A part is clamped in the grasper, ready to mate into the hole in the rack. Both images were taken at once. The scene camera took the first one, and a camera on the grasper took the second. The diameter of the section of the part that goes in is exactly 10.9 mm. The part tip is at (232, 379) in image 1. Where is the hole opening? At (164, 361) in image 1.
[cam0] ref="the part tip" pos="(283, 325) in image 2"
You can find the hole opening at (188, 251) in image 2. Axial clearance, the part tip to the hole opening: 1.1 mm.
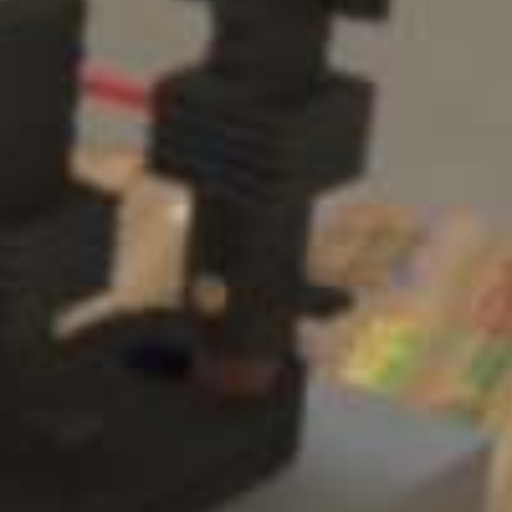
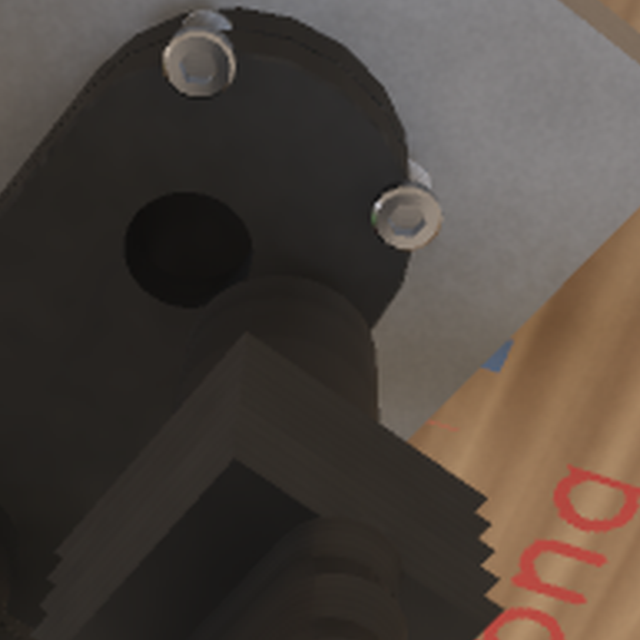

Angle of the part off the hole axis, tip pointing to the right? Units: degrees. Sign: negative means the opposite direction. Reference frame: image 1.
0
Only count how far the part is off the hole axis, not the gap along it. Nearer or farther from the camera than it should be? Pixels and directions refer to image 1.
nearer
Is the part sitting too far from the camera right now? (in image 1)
No
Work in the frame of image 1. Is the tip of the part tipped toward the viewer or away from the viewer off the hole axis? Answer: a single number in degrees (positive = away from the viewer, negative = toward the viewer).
-1
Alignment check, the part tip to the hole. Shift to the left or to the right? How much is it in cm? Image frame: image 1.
0.95 cm left
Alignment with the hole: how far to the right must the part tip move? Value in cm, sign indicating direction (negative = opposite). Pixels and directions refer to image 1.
-0.95
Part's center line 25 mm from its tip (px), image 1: (251, 211)
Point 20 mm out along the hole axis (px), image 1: (179, 229)
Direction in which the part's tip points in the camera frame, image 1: [-0.11, 0.93, 0.35]
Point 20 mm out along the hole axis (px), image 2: (163, 365)
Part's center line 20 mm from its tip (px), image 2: (274, 446)
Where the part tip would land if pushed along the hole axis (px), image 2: (284, 319)
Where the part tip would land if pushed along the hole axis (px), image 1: (231, 386)
